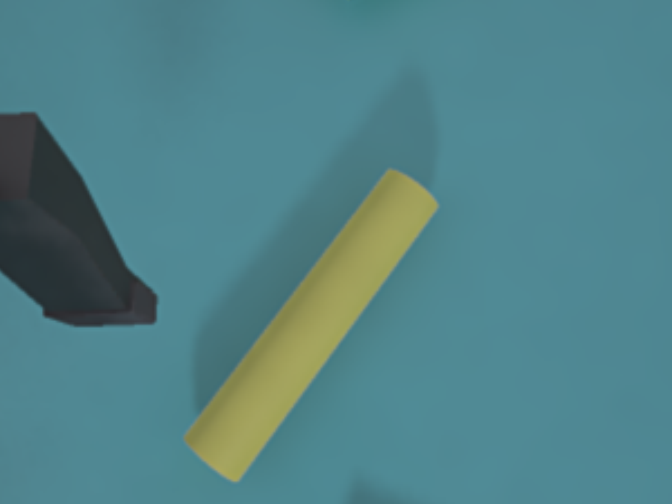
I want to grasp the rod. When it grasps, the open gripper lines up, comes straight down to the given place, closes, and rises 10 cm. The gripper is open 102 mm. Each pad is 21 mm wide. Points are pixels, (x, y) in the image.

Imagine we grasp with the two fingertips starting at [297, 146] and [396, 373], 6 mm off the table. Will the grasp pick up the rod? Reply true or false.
true
